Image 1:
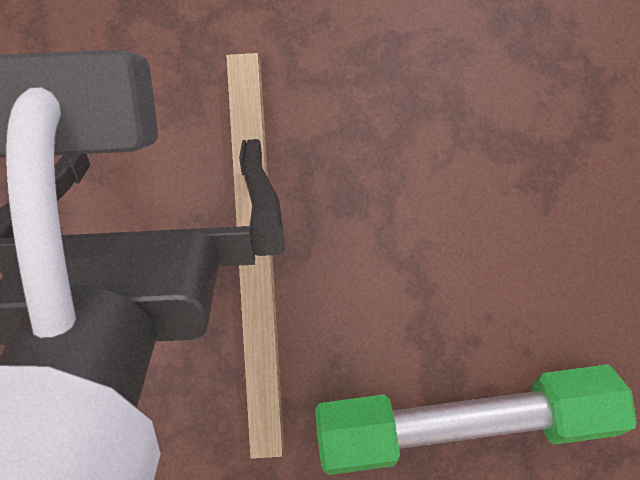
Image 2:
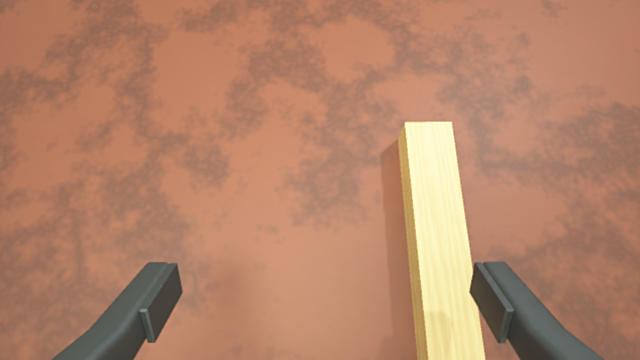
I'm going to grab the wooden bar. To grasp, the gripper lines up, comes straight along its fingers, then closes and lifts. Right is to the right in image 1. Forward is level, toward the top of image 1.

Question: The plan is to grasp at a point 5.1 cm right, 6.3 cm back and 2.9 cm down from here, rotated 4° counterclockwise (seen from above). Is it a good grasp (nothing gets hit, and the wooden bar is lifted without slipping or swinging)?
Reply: Yes.
